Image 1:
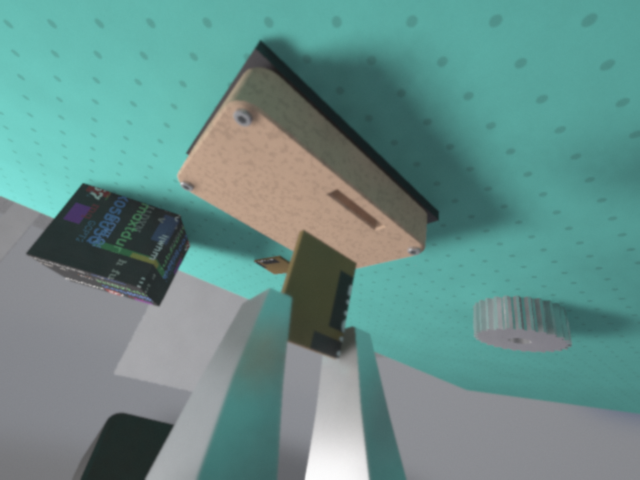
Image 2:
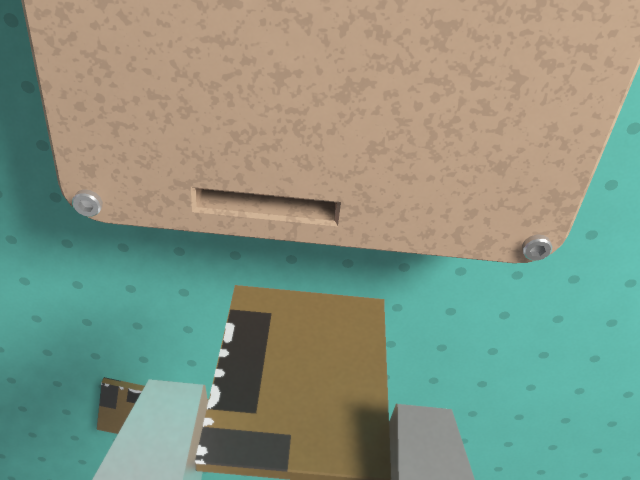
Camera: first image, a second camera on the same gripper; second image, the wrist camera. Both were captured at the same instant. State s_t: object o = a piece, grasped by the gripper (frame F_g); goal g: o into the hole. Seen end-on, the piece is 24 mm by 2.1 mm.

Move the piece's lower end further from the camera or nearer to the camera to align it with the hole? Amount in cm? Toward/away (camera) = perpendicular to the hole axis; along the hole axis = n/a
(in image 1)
0.7 cm further

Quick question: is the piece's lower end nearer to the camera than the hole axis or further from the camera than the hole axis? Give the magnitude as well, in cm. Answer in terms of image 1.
0.7 cm nearer

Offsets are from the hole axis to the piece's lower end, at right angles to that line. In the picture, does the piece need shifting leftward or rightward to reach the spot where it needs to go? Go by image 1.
It needs shifting rightward.
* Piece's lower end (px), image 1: x=329, y=247
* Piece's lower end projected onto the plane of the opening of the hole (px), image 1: x=342, y=196
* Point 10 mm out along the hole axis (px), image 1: x=353, y=233
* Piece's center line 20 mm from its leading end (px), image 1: x=315, y=306
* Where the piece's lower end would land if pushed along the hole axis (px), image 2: x=316, y=217
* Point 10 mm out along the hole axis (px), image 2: x=258, y=240
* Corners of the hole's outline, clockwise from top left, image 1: x=329, y=194, x=337, y=190, x=383, y=226, x=375, y=229
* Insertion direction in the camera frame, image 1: [0.23, -0.85, 0.47]
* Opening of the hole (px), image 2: x=265, y=207
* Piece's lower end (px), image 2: x=309, y=295
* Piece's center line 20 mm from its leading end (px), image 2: x=300, y=396
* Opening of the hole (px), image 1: x=357, y=211
